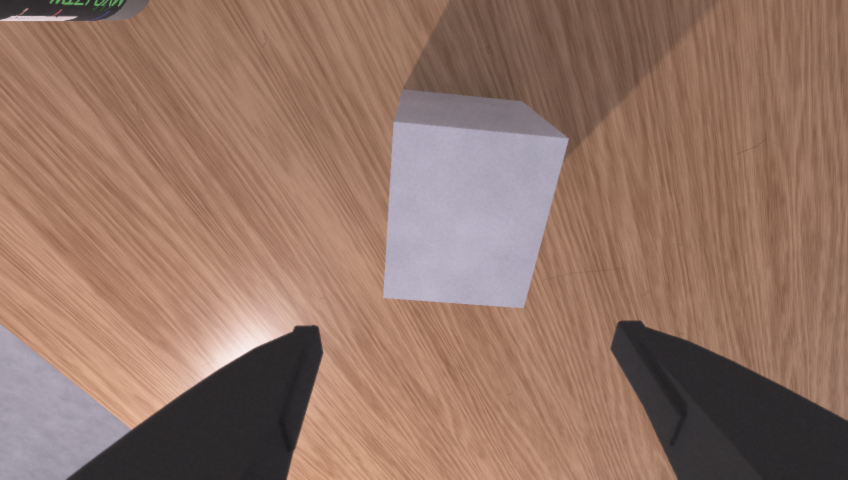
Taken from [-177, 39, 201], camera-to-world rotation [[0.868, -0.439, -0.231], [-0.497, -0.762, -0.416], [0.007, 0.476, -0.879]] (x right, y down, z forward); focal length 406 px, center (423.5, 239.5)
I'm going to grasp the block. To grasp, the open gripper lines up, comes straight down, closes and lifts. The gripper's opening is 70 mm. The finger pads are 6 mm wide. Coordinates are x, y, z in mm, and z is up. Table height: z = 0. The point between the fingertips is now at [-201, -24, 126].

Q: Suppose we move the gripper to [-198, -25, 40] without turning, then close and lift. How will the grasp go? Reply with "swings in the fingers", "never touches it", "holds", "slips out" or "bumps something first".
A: holds

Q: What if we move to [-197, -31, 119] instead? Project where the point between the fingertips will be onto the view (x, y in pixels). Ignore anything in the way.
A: [490, 327]

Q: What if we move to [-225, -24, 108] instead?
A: [389, 325]
